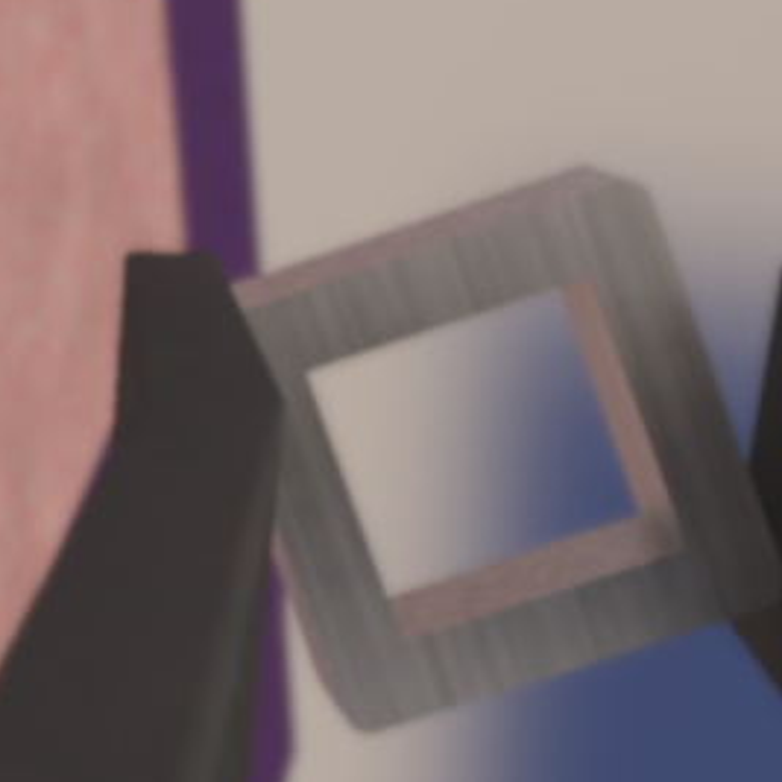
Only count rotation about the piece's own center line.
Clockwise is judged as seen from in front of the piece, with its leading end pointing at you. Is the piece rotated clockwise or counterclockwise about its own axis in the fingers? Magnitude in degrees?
clockwise, 21 degrees
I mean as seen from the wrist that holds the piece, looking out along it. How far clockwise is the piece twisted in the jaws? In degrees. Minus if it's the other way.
-21
